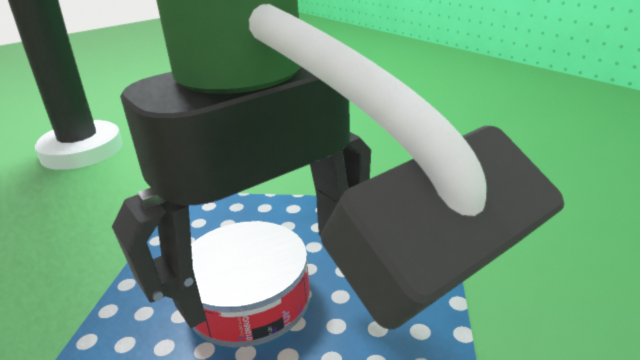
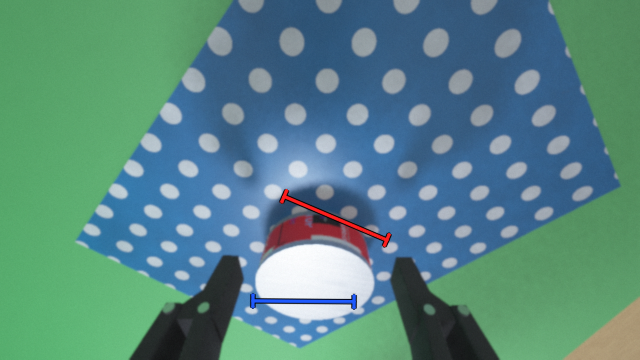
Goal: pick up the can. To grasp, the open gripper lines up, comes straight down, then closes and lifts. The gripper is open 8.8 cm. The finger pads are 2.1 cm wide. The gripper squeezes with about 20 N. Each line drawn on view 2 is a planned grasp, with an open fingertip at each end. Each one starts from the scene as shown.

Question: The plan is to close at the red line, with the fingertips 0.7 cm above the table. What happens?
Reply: It slips out as the fingers close.

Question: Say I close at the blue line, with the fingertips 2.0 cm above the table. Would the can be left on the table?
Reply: Yes.
